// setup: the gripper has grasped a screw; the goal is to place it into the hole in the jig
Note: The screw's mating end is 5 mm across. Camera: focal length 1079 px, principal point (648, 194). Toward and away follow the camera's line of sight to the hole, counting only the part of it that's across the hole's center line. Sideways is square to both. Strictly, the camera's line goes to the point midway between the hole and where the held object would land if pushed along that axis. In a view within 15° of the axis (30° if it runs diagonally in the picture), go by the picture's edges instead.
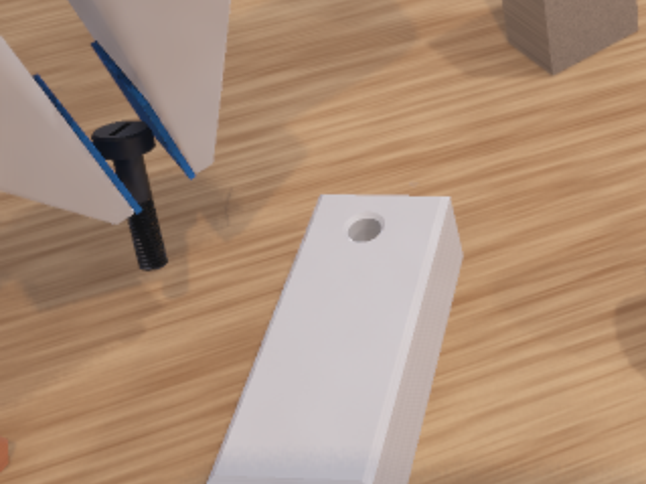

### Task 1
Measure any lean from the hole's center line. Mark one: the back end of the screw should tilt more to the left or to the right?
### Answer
left

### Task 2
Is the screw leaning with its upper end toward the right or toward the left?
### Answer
Its upper end is leaning toward the right.

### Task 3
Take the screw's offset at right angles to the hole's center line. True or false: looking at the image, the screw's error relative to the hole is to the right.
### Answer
False

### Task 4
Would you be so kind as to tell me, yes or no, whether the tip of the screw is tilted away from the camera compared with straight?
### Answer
No
